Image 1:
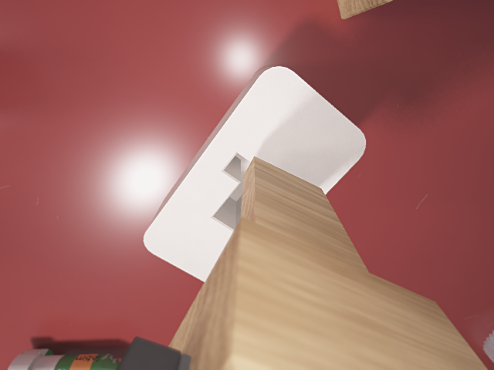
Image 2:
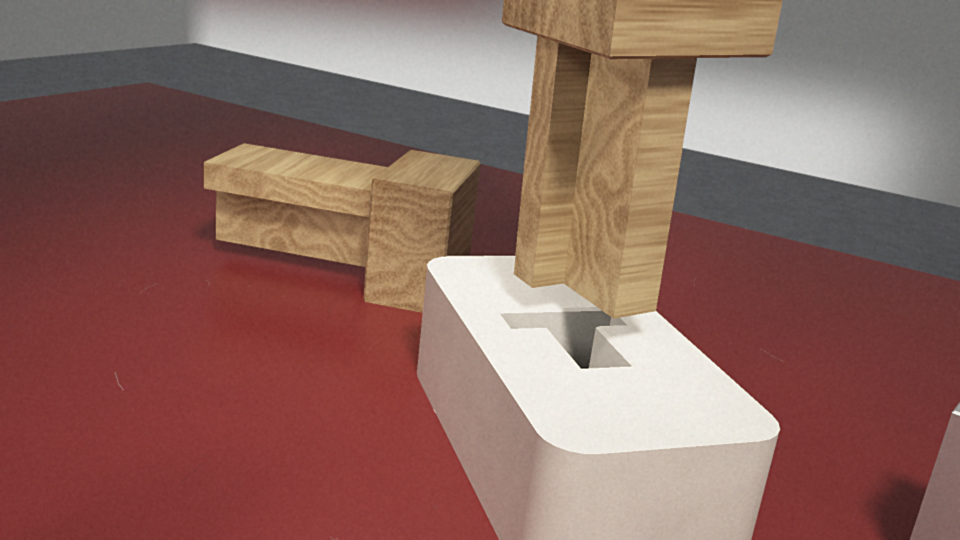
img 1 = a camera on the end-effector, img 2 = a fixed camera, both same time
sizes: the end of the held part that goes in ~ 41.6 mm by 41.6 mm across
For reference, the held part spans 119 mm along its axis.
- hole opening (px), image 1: (244, 200)
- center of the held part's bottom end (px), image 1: (270, 203)
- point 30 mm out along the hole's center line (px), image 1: (245, 227)
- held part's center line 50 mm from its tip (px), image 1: (277, 260)
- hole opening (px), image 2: (581, 335)
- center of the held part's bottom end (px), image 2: (597, 290)
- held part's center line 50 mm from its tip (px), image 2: (617, 145)
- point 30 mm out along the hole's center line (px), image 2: (595, 250)
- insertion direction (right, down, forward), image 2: [-0.11, 0.93, 0.36]
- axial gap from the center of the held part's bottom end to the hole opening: 11.2 mm
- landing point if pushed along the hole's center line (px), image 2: (592, 320)
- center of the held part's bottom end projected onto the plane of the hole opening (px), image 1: (268, 194)
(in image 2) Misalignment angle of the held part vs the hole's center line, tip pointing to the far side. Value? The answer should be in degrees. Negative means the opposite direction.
1
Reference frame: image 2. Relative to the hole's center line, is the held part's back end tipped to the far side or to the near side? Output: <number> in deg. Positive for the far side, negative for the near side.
-1
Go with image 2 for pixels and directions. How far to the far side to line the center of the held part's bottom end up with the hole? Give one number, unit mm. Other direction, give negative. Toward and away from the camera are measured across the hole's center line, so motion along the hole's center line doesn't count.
-14.5
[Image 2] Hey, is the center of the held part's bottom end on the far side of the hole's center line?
yes
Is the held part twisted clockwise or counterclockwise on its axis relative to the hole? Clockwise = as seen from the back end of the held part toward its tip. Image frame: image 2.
counterclockwise
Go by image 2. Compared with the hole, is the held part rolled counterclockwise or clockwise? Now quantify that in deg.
counterclockwise, 11°
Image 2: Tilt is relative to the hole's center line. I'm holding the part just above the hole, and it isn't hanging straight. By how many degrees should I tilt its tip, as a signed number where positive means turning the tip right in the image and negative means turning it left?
-2°
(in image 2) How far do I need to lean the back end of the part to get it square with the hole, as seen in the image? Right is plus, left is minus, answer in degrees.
2°
